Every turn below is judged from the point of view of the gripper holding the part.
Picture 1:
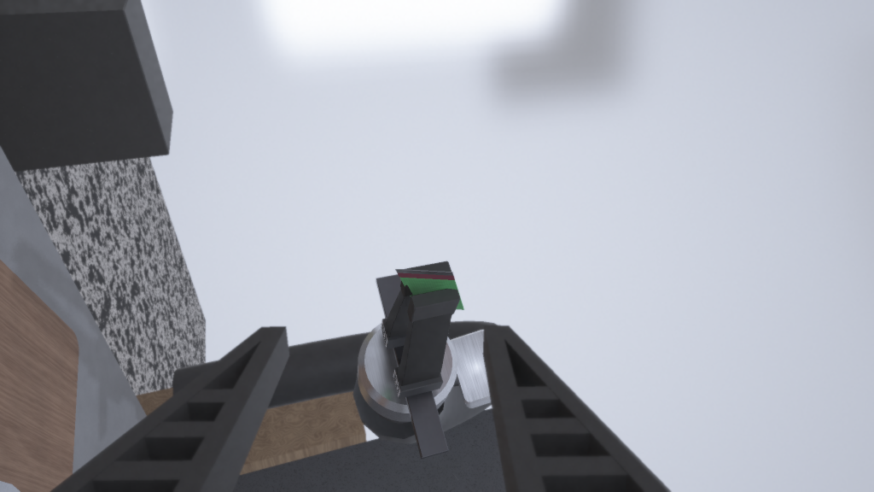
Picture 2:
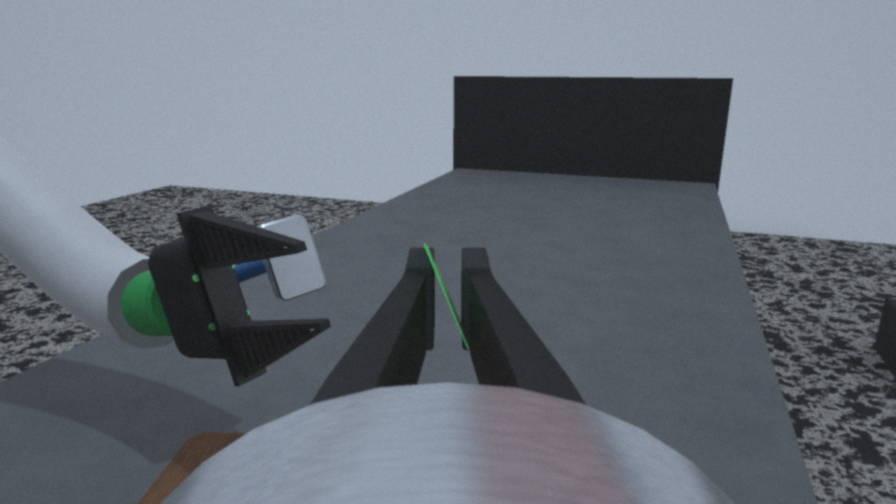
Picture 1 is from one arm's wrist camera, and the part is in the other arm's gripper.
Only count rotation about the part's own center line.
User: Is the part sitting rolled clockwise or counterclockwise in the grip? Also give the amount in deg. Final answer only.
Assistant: 23 deg counterclockwise
